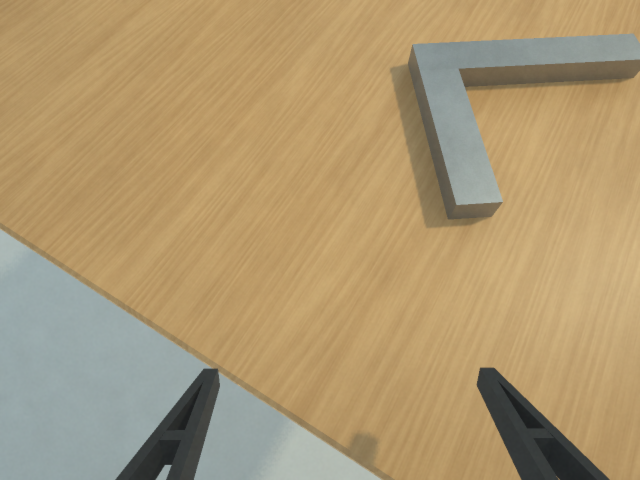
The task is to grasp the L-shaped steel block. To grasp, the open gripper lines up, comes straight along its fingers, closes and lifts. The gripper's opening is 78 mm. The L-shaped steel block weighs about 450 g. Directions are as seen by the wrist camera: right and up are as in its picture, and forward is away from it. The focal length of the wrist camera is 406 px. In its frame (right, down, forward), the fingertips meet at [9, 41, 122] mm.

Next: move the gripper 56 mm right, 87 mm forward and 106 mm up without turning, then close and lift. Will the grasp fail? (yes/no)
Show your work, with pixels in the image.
Open fingertips: [370, 115] and [521, 115]
Their height above the table: 8 mm
Way in: clear.
The fingers overlap it by 12 mm from their tips.
Width at the pads: 21 mm
Once gripped, the pads press on it head-on.
Weight: about 450 g
Center of mass: [498, 90]
The pads can hold that.
Answer: no

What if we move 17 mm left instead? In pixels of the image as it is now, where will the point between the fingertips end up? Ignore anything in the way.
[291, 376]
